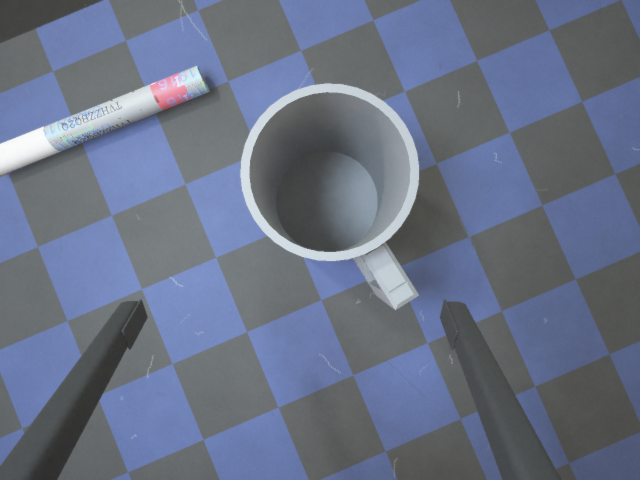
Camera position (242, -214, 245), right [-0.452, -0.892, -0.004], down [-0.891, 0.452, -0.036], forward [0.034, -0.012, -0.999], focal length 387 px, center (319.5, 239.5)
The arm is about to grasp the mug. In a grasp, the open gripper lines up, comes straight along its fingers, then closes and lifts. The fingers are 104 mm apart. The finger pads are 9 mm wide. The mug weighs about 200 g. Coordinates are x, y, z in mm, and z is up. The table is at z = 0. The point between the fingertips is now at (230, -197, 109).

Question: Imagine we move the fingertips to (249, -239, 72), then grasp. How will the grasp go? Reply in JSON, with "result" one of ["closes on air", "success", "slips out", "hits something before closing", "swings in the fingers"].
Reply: {"result": "success"}

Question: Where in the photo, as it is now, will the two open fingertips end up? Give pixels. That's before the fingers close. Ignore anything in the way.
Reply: (247, 216) and (478, 216)

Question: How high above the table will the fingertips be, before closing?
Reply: 72 mm
